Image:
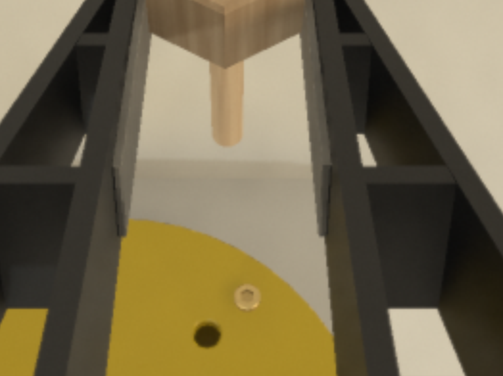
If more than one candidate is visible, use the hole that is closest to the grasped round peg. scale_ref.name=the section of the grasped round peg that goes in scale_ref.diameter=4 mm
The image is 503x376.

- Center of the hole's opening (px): (206, 333)
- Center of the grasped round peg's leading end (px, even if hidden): (227, 135)
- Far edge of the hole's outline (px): (206, 320)
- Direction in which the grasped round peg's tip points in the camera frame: [0.00, 0.60, 0.80]
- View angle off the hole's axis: 20°
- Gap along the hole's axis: 74.9 mm
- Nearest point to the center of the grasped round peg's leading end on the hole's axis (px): (194, 133)
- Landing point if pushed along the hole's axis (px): (230, 335)
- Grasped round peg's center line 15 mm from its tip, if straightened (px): (226, 72)
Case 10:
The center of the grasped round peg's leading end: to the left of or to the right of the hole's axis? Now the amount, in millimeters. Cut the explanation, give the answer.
4.3 mm right
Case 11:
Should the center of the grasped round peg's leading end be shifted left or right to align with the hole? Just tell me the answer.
Left
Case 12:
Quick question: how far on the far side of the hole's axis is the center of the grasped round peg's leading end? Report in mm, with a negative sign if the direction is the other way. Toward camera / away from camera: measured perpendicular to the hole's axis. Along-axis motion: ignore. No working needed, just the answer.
-0.5
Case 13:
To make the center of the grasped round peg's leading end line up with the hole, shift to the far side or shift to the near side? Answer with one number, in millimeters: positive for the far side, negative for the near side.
0.5
